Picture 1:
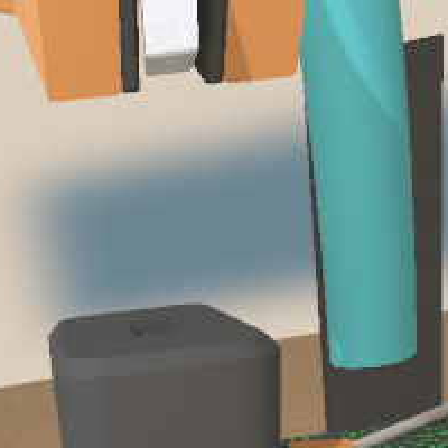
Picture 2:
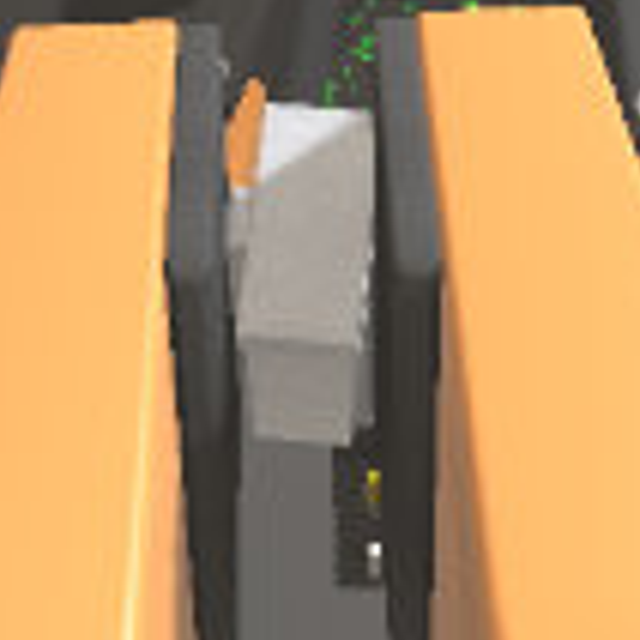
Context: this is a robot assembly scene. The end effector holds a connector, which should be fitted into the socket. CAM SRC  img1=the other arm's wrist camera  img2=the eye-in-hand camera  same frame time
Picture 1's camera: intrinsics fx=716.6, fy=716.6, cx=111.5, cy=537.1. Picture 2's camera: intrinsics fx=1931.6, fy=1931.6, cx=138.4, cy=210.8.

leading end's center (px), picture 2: (313, 350)

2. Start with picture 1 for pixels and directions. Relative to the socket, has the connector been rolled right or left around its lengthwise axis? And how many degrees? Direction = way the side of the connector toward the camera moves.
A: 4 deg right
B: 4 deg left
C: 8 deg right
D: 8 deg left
D
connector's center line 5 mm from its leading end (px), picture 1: (166, 5)
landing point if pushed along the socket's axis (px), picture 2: (316, 503)
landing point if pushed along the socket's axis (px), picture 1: (186, 322)
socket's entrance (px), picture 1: (153, 326)
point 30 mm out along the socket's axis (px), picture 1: (129, 15)
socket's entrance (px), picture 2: (374, 505)

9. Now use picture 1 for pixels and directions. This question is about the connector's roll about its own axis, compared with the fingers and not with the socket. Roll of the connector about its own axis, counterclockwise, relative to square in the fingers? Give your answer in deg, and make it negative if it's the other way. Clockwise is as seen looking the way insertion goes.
-8
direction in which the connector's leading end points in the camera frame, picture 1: [0.10, 0.91, 0.41]
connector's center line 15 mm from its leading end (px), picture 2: (310, 224)

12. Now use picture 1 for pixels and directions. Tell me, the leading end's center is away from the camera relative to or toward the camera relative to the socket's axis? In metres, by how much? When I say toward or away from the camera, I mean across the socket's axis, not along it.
away, 0.0004 m
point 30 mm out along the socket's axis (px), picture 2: (387, 317)
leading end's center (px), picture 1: (170, 65)
